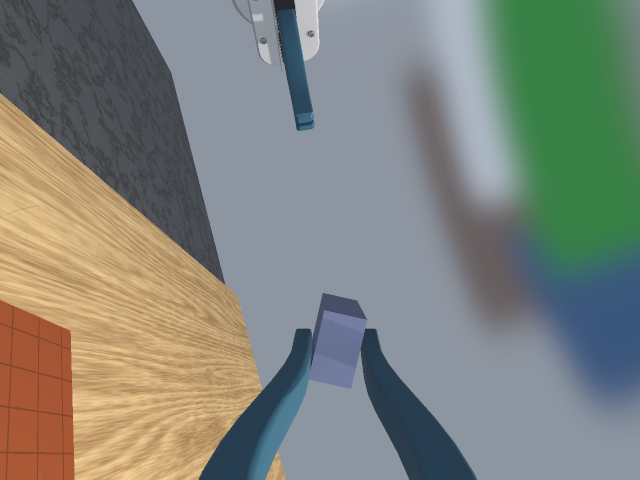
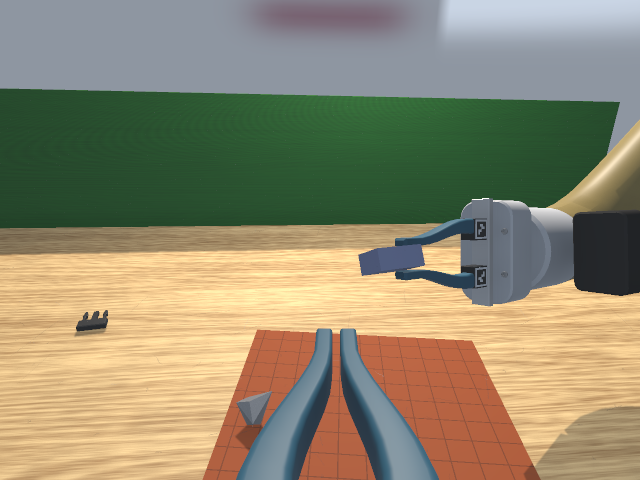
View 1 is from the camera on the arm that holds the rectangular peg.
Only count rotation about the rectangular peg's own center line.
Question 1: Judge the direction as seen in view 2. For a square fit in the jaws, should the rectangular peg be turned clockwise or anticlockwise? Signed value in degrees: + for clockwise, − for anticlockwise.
13
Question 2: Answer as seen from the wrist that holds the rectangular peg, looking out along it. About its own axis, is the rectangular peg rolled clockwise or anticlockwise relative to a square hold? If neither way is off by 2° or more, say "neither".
clockwise
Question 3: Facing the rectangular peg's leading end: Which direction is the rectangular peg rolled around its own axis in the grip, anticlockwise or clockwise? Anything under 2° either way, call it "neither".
anticlockwise
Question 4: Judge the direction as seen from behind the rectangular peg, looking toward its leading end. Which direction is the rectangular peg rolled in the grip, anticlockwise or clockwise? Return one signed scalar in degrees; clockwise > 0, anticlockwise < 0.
13
